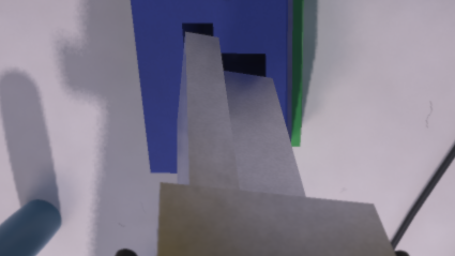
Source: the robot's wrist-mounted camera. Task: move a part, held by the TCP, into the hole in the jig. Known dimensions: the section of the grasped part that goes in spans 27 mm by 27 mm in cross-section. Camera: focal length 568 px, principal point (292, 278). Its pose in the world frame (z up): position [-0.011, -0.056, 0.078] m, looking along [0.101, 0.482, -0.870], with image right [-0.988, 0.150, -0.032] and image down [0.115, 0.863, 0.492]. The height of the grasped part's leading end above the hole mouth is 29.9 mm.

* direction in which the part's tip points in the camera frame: [-0.15, -0.68, 0.72]
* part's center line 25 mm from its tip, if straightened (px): (213, 103)
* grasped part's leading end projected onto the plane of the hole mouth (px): (237, 67)
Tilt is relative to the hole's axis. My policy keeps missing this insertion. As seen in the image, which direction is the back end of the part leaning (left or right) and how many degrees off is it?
Right, 10.2 degrees
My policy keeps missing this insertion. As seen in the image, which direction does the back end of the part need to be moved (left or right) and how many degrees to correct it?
Left, 10.2 degrees
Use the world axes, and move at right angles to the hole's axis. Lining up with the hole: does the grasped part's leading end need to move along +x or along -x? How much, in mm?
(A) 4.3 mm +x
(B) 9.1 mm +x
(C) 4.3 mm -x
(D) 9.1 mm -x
A
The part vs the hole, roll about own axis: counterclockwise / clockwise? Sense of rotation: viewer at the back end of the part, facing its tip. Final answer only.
clockwise
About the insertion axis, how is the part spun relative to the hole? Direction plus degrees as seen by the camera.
CW 11.2°
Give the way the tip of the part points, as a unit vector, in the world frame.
[0.14, -0.26, -0.96]
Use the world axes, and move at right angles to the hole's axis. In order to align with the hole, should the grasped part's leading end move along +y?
no
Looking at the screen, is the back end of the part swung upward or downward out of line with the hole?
downward
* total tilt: 17.0 deg
